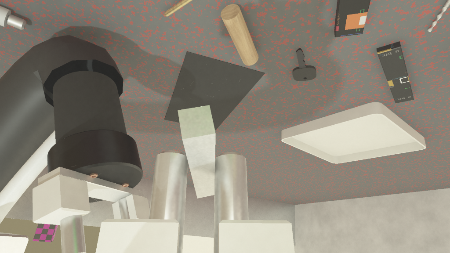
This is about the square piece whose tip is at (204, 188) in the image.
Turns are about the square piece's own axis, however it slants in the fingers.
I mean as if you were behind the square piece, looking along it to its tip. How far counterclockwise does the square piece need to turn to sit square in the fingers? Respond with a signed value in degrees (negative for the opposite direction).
-12

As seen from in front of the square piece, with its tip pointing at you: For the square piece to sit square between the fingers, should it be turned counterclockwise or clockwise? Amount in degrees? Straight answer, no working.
Counterclockwise, 12°

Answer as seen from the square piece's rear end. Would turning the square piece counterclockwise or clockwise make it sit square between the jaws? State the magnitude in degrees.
Clockwise, 12°
